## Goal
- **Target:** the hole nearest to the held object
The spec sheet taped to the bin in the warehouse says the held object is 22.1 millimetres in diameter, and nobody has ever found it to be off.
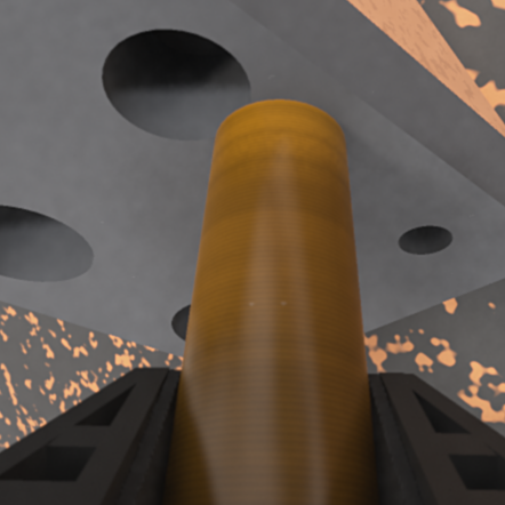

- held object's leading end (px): (280,147)
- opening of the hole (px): (177,90)
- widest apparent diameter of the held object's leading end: 130 px
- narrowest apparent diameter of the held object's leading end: 88 px
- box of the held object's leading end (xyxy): [215, 99, 345, 187]
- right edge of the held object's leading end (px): (343,155)
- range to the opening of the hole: 8.0 cm
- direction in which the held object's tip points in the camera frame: [0.01, -0.72, 0.69]
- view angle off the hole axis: 43°
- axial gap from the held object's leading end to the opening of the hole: 0 mm
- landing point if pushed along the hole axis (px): (280,147)

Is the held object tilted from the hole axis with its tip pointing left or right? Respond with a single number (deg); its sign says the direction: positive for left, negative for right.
0

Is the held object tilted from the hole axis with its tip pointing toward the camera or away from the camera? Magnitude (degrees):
0°

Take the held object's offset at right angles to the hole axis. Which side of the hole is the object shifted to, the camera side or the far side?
The far side, 10 mm.

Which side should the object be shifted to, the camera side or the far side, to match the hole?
The camera side, 10 mm.
